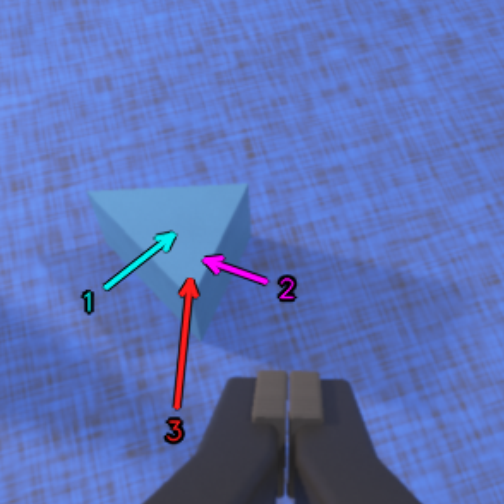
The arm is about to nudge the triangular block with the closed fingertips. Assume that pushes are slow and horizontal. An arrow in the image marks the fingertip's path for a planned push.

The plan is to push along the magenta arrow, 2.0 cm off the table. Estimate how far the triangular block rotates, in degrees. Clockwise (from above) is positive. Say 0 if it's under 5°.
0

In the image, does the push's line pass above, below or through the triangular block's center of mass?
Through it

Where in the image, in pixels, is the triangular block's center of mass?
(181, 248)

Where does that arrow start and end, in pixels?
From (265, 281) to (206, 260)
